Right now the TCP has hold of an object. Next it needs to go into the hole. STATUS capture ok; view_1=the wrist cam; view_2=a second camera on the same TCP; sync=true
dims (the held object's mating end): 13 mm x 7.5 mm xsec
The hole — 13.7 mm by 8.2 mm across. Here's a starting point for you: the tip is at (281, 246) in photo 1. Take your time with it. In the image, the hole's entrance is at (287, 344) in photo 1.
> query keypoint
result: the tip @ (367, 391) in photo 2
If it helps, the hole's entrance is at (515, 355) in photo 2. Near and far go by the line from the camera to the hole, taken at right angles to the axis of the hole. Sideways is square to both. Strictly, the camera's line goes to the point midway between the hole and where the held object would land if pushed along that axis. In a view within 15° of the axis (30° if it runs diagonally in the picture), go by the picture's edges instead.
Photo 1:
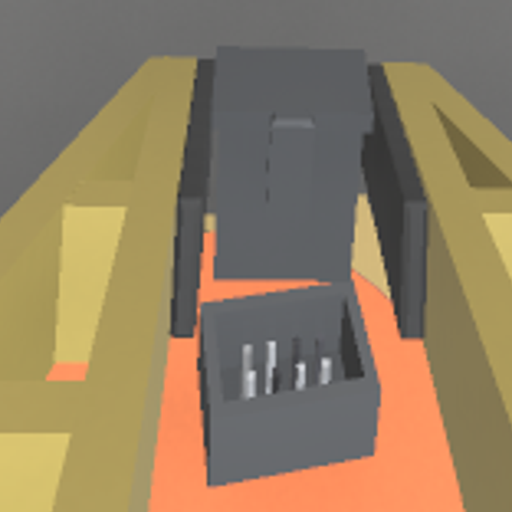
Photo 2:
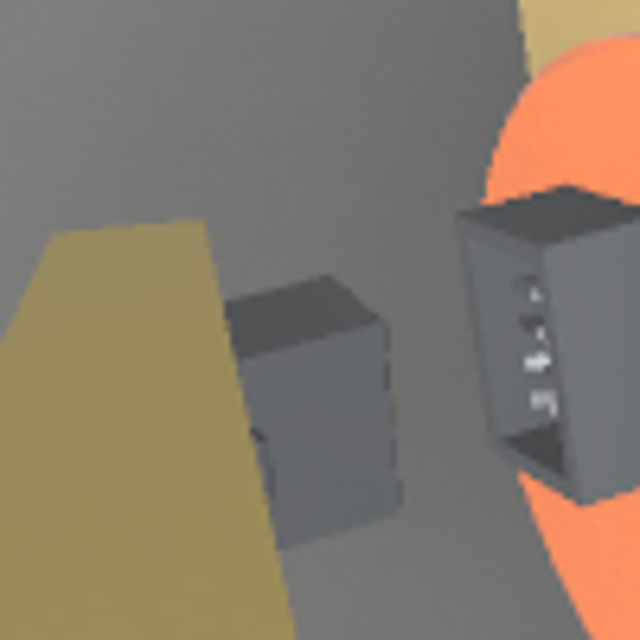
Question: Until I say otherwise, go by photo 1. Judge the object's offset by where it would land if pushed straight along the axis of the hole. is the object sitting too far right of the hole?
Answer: no
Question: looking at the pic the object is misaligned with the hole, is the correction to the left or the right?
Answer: to the right
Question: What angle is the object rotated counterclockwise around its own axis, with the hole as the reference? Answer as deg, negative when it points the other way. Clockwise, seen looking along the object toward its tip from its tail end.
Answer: -10
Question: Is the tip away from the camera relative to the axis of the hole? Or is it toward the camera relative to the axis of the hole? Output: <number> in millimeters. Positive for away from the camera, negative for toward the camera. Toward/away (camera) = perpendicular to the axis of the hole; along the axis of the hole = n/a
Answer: +2.5
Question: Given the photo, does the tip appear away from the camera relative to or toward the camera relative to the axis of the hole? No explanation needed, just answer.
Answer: away
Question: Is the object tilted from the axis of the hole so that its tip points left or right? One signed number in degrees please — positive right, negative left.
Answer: 0
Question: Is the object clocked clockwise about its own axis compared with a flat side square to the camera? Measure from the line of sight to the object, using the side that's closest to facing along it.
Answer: no
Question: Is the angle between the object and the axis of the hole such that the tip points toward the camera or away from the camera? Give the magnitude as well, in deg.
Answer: toward, 1°
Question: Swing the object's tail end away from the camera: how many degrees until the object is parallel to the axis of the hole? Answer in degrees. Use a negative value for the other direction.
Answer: -1
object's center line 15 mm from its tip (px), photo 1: (289, 121)
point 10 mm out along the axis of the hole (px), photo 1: (293, 266)
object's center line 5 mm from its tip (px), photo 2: (296, 411)
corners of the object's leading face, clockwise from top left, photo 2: (333, 273), (387, 320), (403, 513), (349, 455)
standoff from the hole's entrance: 9.3 mm
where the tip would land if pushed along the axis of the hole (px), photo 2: (494, 353)
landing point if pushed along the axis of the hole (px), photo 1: (276, 317)
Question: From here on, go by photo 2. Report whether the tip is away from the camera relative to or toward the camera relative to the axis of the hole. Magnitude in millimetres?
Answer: away, 2.8 mm
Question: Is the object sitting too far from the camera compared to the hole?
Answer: Yes
